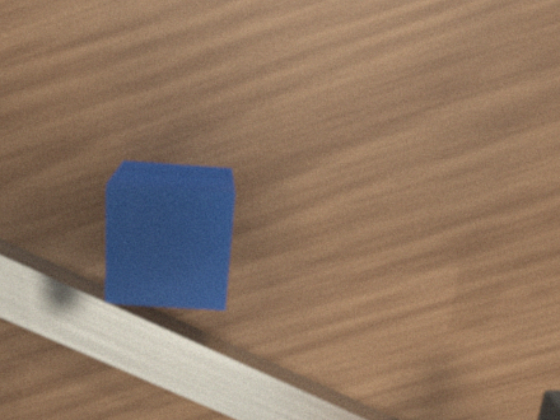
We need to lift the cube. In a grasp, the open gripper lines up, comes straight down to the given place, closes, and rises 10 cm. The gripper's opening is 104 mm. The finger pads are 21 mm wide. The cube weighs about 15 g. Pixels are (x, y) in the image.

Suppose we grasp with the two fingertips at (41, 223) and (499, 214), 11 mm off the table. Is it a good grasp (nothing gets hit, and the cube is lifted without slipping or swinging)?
Yes.
